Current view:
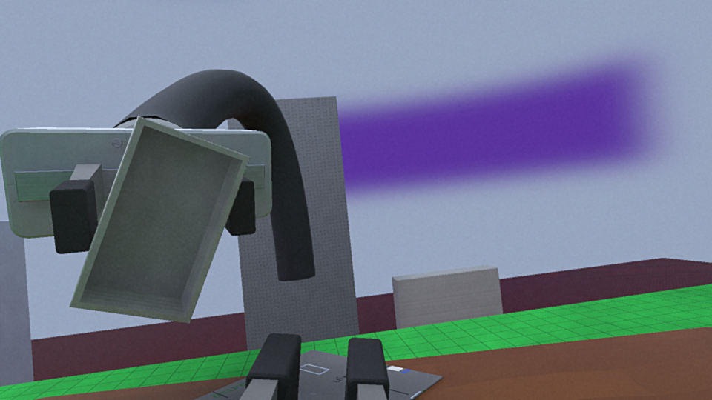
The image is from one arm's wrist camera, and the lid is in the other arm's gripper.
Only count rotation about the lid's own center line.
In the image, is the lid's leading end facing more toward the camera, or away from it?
toward
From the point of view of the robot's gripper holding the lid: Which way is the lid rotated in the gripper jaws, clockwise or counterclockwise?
counterclockwise
